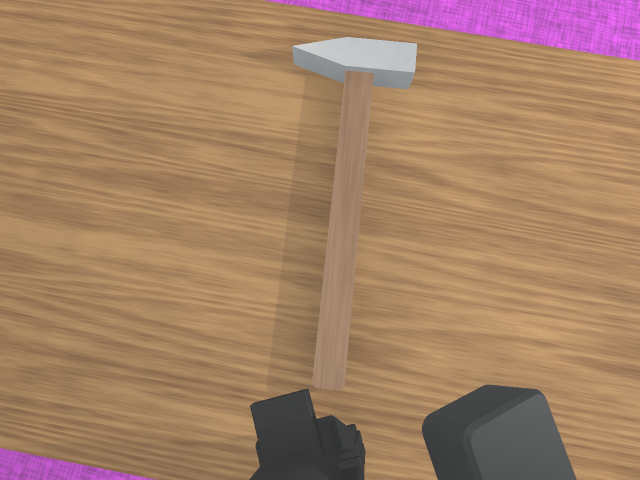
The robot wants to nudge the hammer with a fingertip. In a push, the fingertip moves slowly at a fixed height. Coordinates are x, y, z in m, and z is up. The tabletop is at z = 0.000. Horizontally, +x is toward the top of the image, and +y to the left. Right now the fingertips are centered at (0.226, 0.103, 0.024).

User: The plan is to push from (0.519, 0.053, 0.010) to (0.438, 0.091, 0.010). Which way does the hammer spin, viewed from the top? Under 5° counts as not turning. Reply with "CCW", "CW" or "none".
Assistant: none
